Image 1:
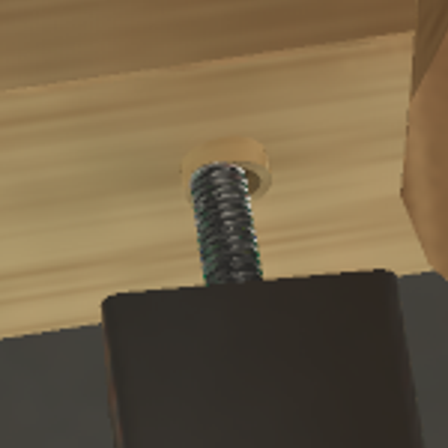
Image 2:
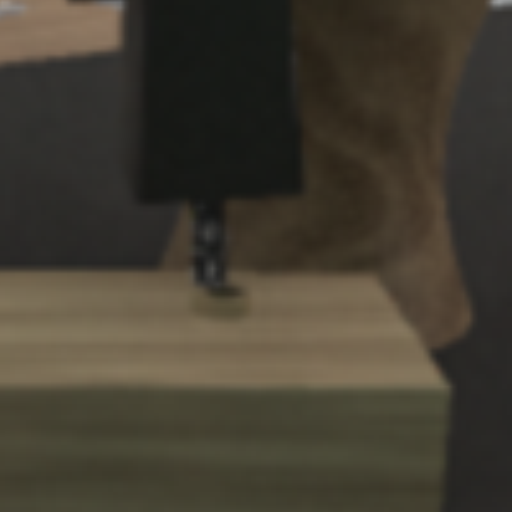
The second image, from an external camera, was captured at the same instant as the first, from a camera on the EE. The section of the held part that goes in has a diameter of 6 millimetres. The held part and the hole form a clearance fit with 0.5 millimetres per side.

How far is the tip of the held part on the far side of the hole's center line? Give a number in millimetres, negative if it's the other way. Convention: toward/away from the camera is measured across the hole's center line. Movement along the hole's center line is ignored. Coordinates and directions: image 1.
-3
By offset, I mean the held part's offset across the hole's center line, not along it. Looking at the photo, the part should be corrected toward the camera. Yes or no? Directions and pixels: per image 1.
No
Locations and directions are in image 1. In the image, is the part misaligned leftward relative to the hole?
Yes
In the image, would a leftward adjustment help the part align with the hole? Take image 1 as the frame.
No
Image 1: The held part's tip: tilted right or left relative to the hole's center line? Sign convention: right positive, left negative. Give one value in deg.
4
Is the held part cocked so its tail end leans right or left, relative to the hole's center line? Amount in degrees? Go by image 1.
Left, 4 degrees
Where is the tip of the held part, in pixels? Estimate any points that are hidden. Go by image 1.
(216, 175)
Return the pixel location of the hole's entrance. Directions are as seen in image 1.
(228, 187)
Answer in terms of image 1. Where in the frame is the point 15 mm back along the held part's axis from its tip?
(238, 309)
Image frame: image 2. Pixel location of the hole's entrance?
(221, 291)
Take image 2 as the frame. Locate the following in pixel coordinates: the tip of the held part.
(209, 282)
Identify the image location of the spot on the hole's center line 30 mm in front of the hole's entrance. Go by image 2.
(231, 113)
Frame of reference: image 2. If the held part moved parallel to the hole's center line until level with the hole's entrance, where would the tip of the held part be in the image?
(209, 284)
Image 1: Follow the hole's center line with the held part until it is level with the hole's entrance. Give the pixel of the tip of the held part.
(216, 172)
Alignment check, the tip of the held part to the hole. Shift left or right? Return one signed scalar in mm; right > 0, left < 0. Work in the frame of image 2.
2
